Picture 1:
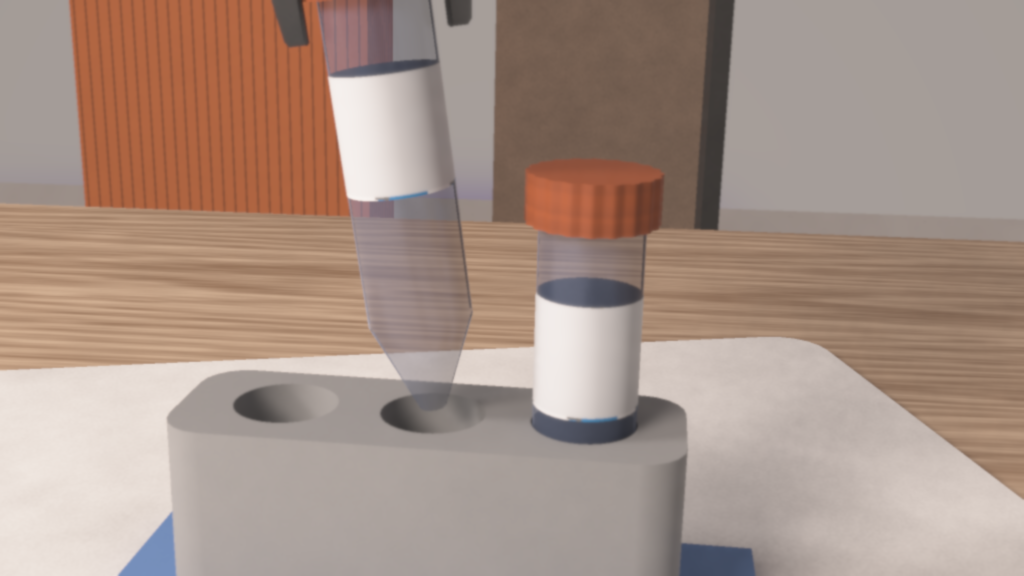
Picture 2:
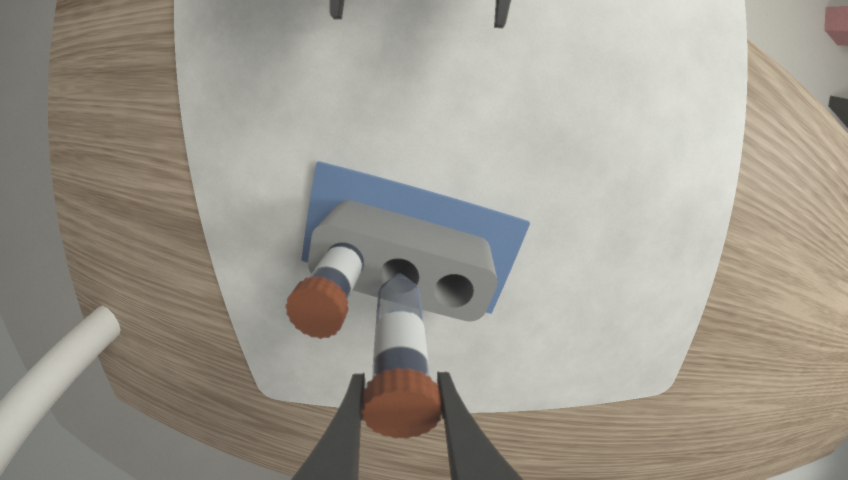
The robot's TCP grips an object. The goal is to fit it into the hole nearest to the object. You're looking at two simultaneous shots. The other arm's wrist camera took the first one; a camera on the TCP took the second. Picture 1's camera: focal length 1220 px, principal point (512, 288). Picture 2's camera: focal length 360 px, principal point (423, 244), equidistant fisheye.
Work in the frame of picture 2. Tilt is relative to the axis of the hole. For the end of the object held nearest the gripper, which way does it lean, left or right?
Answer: right
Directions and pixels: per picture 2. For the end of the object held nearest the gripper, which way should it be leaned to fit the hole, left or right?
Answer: left
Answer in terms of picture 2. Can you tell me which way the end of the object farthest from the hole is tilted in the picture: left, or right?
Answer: Right
